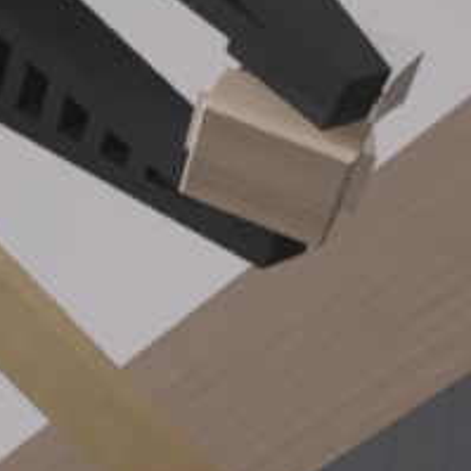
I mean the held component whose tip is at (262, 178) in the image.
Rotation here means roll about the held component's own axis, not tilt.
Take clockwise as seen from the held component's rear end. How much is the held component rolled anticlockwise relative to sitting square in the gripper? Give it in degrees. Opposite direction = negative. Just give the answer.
-4
